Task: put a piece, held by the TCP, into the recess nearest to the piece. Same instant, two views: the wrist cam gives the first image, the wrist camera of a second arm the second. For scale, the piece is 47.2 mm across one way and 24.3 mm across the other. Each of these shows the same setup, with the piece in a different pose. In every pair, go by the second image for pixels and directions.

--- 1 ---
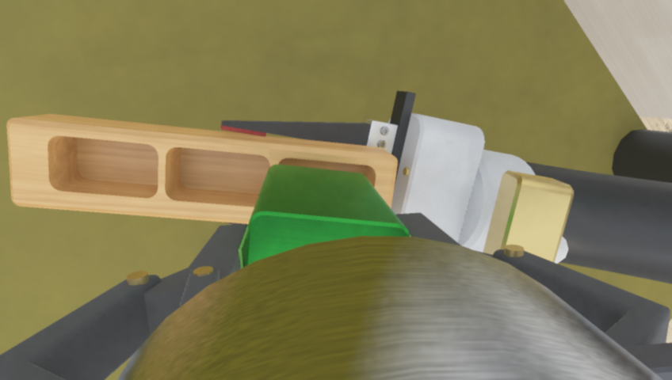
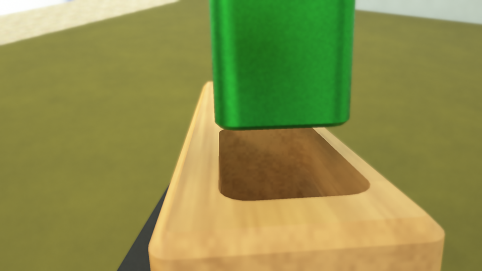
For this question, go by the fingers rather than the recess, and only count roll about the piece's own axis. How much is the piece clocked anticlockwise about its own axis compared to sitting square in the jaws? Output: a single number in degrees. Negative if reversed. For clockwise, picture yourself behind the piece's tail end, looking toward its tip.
-9.4
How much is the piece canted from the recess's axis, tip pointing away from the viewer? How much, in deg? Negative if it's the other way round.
0.0
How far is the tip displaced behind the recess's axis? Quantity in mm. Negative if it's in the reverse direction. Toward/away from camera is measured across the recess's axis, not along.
4.8
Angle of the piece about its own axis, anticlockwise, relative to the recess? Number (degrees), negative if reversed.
-0.8
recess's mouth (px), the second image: (277, 151)
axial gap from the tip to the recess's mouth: 9.7 mm

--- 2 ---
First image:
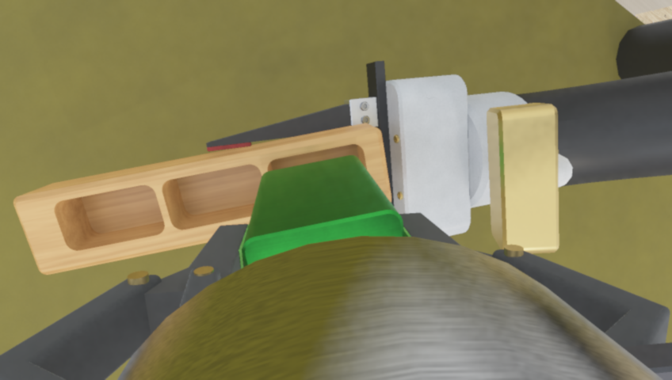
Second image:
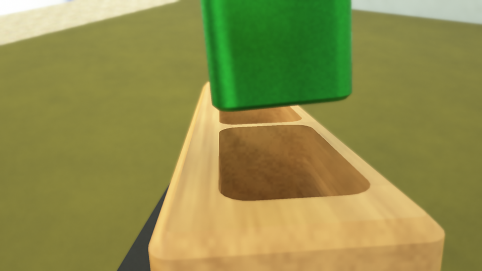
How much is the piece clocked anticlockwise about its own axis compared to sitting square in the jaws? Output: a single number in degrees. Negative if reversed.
8.1
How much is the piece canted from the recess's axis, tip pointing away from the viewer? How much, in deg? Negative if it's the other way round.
0.6
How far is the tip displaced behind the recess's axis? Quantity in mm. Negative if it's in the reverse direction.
3.1
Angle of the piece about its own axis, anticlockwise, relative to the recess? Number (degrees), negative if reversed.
0.1
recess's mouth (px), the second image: (277, 151)
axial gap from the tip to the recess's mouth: 14.0 mm

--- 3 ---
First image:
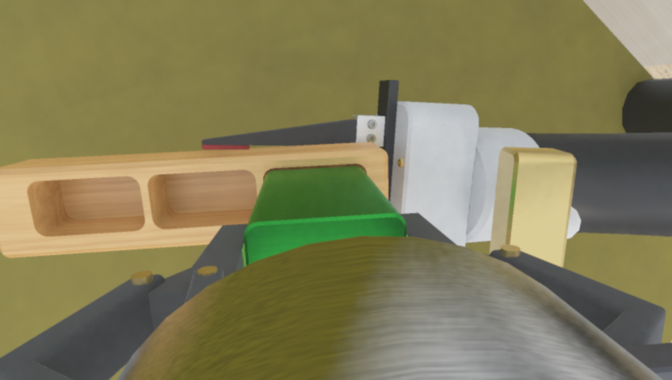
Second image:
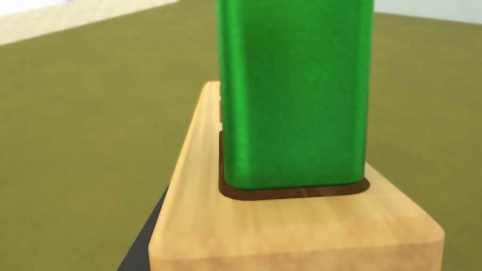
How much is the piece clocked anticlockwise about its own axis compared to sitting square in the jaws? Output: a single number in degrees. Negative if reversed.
0.0
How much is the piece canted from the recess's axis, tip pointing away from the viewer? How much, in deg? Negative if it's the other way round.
0.0
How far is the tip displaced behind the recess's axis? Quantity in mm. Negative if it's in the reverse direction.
0.2
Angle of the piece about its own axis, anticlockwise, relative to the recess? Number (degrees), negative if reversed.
0.0
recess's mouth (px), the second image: (277, 151)
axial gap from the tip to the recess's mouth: 0.7 mm

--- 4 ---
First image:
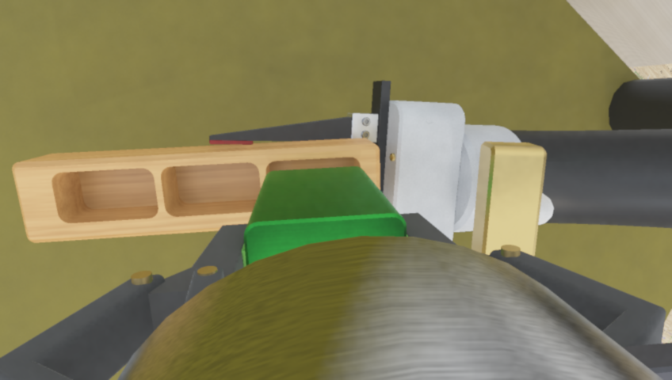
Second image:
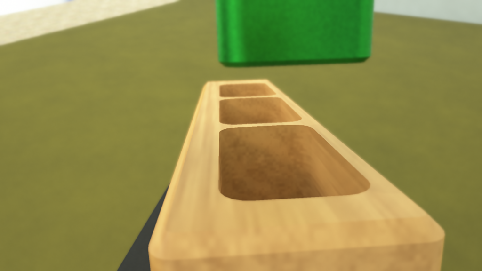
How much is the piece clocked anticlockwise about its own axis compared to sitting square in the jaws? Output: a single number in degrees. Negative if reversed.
0.0
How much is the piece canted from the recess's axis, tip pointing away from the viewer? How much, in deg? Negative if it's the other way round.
0.0
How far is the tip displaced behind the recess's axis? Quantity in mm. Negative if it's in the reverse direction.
0.0
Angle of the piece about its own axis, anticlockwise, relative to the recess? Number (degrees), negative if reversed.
0.0
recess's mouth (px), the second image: (277, 151)
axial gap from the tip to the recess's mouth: 20.8 mm
